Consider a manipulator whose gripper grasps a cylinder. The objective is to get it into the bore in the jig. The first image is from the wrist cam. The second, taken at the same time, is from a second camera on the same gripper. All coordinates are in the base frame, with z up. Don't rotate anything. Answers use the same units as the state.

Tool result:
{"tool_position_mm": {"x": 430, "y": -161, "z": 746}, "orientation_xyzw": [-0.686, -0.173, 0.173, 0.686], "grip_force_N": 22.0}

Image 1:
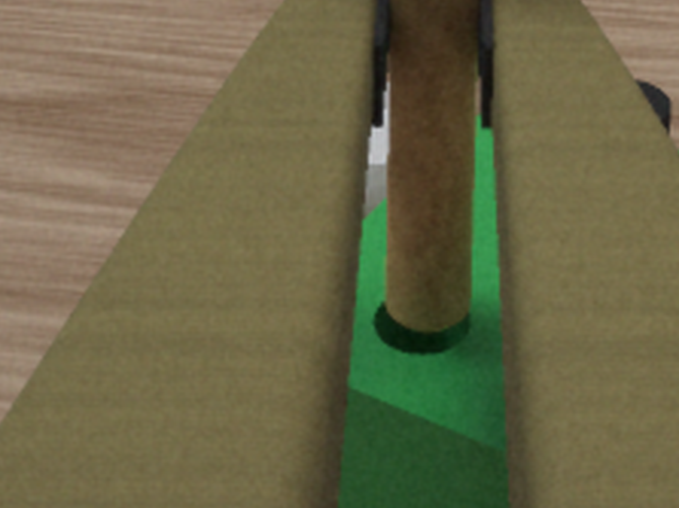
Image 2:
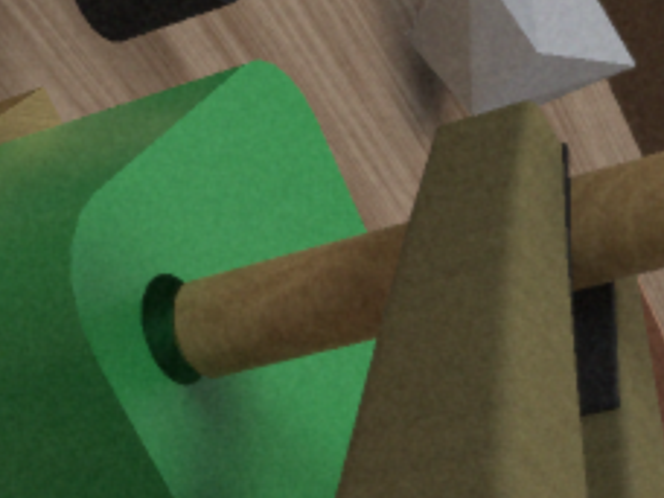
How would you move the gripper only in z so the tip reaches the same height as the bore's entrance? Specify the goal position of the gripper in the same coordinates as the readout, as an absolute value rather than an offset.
{"x": 430, "y": -161, "z": 744}

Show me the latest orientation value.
[-0.686, -0.173, 0.173, 0.686]

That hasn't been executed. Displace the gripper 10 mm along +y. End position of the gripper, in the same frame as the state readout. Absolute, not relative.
{"x": 430, "y": -151, "z": 746}
